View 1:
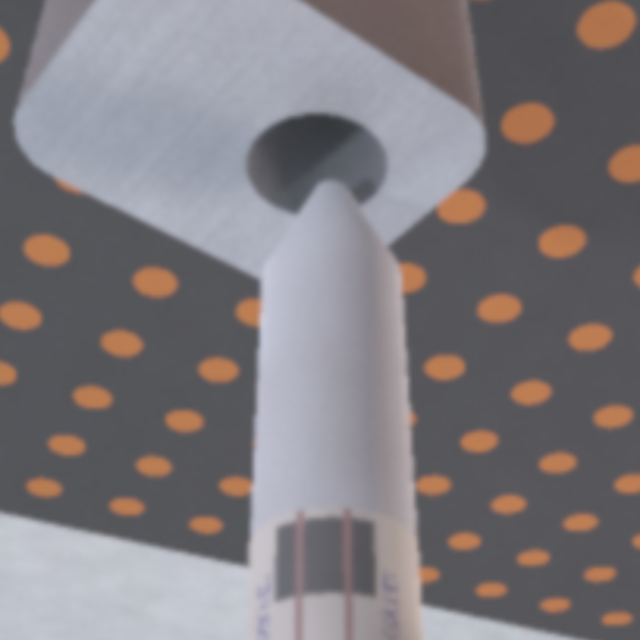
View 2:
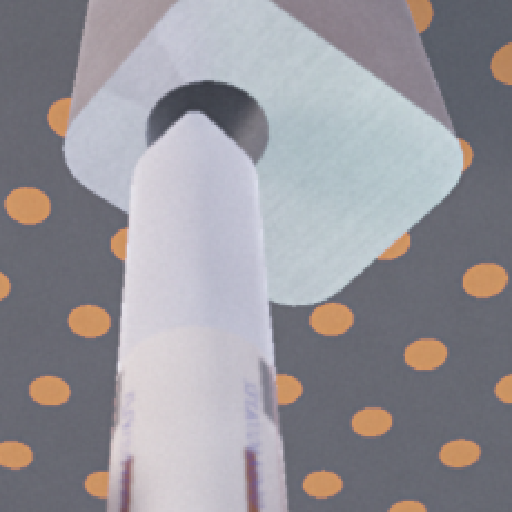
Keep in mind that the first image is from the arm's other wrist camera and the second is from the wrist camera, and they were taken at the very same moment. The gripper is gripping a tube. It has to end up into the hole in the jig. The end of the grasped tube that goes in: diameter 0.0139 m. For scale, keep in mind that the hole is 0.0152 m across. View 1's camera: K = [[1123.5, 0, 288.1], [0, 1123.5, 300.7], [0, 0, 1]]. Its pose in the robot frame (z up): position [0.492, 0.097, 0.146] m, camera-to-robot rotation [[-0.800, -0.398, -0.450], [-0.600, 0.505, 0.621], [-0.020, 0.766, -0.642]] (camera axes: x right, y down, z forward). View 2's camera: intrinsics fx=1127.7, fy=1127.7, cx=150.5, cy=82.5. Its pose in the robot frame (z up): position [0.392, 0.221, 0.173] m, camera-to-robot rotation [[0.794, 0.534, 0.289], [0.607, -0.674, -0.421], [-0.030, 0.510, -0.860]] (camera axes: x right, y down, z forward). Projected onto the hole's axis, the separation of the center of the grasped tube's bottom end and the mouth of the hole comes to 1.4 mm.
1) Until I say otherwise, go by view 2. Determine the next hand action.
Move the tube 1.5 mm right and 2.3 mm farther from the camera. Then slide it straight in.

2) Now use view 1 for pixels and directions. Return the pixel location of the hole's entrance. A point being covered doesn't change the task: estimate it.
(316, 167)

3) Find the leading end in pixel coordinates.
(331, 191)

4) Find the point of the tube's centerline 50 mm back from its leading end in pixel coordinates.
(334, 634)

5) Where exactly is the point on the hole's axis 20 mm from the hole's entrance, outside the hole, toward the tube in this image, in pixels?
(315, 311)

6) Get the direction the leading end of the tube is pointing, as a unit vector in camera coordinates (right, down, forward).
[0.02, -0.77, 0.64]

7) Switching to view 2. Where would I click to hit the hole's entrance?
(207, 133)

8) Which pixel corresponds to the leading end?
(194, 124)

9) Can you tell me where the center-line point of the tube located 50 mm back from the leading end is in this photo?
(196, 453)

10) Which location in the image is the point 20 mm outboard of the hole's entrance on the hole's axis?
(209, 236)

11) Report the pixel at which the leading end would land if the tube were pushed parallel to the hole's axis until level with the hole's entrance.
(194, 118)

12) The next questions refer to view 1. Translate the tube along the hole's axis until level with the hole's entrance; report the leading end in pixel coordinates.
(331, 182)
